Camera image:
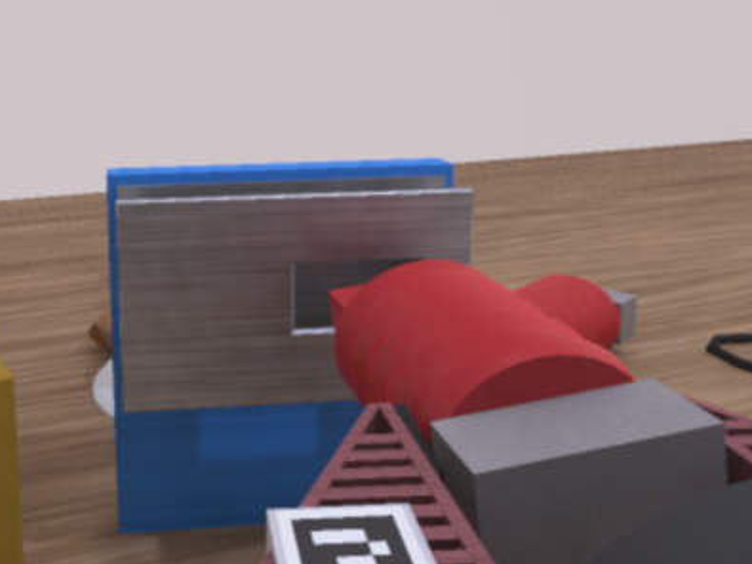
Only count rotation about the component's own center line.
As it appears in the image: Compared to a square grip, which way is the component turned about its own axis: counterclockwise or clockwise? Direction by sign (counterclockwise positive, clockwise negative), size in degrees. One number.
7

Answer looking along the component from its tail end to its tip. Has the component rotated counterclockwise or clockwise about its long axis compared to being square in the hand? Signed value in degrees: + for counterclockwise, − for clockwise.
7

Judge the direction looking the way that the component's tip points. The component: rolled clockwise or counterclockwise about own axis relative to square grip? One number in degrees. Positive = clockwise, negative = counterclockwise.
-7

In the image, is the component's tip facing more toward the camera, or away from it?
Away
